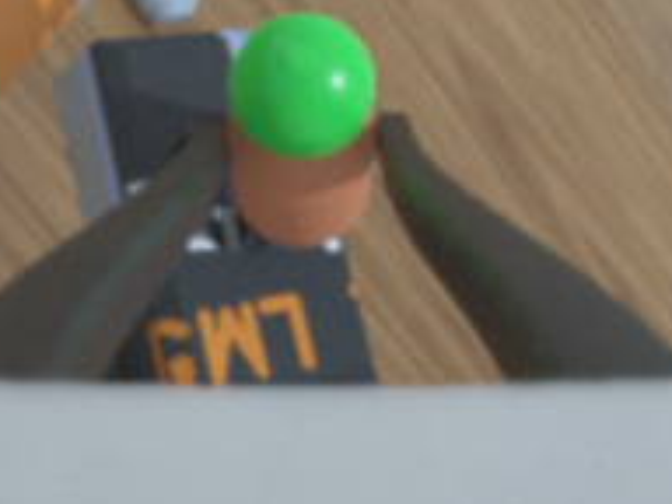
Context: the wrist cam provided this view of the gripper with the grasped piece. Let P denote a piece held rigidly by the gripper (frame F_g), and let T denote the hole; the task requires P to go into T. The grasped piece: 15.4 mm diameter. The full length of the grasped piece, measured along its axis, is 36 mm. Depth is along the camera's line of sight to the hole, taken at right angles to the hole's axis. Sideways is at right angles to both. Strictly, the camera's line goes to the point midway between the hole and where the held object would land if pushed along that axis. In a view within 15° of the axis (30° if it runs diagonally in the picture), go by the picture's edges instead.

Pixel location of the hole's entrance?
(230,182)
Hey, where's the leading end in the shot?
(301,183)
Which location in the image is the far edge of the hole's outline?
(280,155)
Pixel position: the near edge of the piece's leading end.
(251,220)
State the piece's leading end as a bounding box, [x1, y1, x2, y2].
[238, 123, 365, 243]
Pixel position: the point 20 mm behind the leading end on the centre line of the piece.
(301,119)
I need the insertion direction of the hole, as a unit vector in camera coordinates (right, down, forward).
[-0.50, 0.33, 0.80]
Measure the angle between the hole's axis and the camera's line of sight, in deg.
33
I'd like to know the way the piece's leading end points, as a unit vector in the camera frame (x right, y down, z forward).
[0.01, 0.38, 0.92]
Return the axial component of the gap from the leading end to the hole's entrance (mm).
6
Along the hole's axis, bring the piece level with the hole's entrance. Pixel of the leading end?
(275,197)
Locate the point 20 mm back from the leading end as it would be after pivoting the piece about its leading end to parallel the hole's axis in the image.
(400,129)
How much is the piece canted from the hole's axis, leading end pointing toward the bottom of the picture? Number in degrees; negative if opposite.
17
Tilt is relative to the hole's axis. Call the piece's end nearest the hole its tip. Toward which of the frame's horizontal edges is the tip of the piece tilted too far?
Toward the bottom edge
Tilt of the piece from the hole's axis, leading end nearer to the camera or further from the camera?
further
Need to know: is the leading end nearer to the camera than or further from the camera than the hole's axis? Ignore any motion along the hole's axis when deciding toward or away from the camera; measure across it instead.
further
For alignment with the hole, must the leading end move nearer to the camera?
yes
